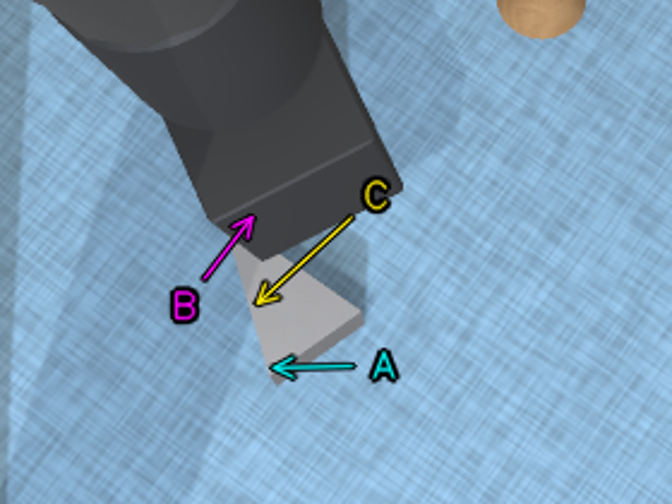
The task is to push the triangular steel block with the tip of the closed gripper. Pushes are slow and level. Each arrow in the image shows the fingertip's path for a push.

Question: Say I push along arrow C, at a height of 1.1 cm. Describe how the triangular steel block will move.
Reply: It slides, and turns counterclockwise by about 50° (seen from above).
